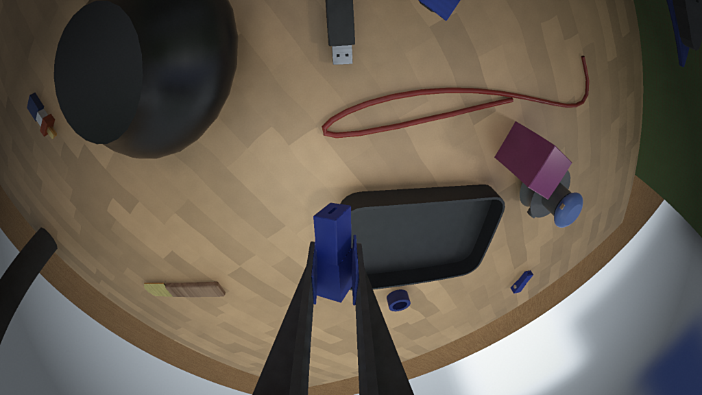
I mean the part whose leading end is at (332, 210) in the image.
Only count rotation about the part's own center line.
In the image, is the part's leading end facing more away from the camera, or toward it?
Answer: toward
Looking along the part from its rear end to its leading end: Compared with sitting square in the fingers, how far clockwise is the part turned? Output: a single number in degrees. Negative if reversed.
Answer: -25
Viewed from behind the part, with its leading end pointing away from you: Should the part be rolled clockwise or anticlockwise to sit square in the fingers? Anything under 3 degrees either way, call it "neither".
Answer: clockwise
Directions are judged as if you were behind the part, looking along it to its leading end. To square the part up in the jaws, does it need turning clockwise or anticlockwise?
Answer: clockwise
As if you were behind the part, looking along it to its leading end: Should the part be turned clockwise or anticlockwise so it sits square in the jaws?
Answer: clockwise
